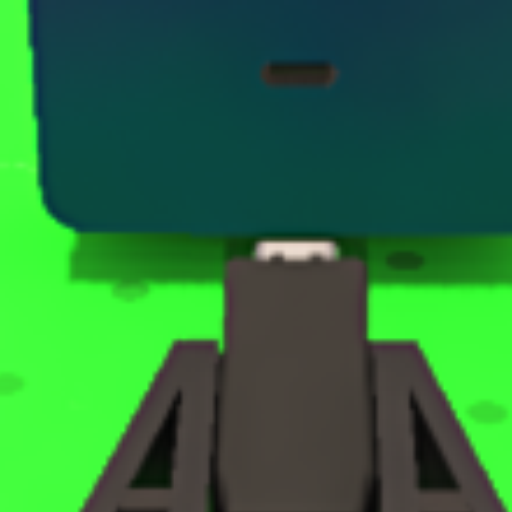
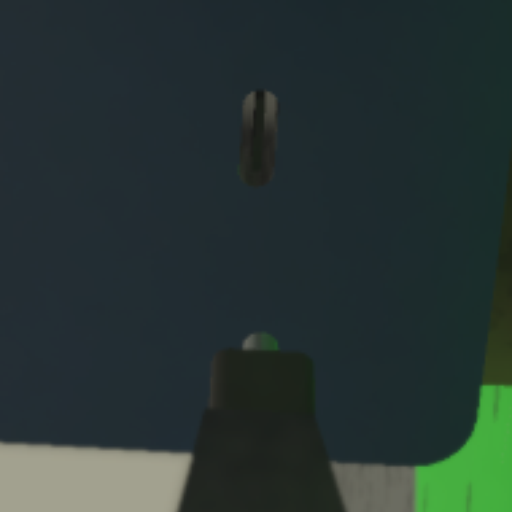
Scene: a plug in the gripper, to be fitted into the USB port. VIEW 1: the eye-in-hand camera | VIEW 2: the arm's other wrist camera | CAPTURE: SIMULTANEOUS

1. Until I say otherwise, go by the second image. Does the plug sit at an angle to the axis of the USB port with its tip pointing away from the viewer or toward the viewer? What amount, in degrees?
0°

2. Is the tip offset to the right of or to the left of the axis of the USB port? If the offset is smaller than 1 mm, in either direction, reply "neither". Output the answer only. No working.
neither

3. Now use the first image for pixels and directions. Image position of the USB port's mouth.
[298, 74]

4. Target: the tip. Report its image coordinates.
[296, 251]

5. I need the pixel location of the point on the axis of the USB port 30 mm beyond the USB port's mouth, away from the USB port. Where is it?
[297, 199]

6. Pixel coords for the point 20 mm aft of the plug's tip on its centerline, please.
[295, 360]

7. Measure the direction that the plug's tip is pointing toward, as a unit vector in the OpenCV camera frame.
[0.03, -0.56, 0.83]

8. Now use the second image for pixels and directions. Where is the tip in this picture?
[257, 381]

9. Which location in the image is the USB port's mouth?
[258, 139]

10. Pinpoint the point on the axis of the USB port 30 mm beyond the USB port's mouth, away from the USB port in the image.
[257, 311]

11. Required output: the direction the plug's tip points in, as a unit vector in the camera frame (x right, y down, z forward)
[0.03, -0.56, 0.83]

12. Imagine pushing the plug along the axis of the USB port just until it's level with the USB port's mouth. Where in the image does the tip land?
[259, 139]

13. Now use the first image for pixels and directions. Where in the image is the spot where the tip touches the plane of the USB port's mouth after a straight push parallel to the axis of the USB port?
[298, 74]
